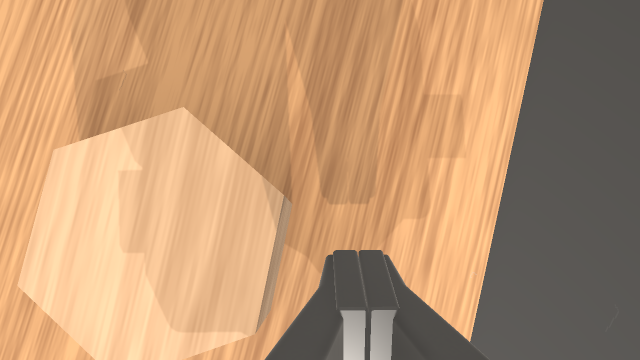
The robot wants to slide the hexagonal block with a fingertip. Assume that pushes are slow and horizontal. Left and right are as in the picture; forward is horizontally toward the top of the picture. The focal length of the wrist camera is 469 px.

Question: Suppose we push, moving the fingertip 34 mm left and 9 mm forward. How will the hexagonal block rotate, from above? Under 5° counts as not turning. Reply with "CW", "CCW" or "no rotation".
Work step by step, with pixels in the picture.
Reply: The push goes from [356, 292] to [233, 258].
In the picture, it goes mostly left.
The center of mass is at [174, 239]. Projected to the push's height, it's at [169, 239].
The push's line passes through the center of mass.
Pushing left, through the center of mass, slides it with almost no turn.
Answer: no rotation
